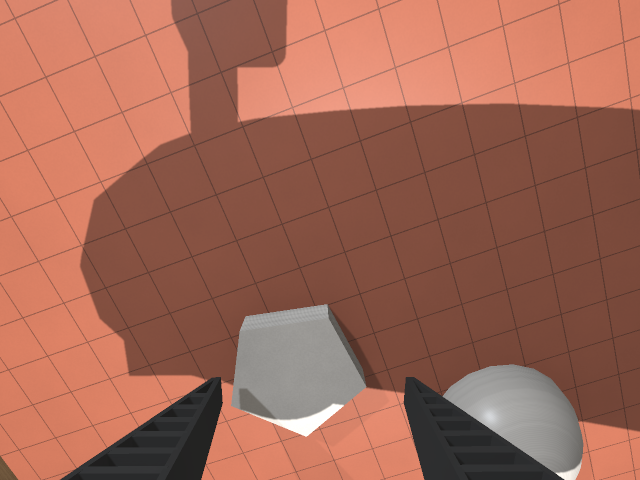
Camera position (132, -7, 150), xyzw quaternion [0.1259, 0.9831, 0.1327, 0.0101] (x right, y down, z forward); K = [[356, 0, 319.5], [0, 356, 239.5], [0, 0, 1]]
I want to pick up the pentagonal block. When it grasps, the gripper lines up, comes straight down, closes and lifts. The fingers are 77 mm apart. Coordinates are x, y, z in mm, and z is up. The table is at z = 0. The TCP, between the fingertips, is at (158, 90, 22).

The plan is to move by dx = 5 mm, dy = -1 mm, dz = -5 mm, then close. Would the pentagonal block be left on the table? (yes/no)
yes

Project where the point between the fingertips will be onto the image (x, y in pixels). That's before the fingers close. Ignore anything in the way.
(302, 383)

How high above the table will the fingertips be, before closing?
17 mm
